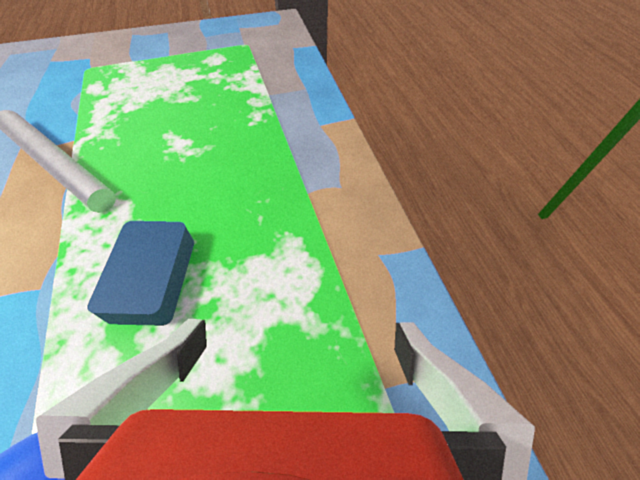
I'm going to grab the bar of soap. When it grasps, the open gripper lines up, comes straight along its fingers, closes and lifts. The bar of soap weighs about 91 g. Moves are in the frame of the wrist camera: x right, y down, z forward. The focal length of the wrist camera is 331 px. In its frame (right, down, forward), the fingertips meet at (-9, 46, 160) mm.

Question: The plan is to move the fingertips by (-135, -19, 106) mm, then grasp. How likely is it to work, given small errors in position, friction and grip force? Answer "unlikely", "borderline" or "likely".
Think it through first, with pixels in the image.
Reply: Open fingertips: (84, 272) and (196, 274)
Their height above the table: 18 mm
Way in: clear.
The fingers overlap it by 16 mm from their tips.
Width at the pads: 54 mm
Once gripped, the pads press on it head-on.
Weight: about 91 g
Center of mass: (146, 270)
The pads can hold that.
Answer: likely

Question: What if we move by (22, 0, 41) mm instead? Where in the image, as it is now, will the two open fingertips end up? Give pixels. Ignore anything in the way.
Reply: (265, 314) and (415, 316)

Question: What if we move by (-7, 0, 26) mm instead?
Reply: (209, 320) and (371, 322)

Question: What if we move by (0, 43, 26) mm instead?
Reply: (222, 395) and (384, 398)

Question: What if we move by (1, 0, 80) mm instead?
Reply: (246, 302) and (371, 303)

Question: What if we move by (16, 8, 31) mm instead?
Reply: (252, 331) and (410, 334)

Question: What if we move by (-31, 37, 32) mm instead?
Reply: (172, 382) and (329, 384)

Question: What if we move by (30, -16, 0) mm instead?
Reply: (267, 300) and (456, 303)

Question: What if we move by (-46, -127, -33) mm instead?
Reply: (56, 26) and (293, 28)
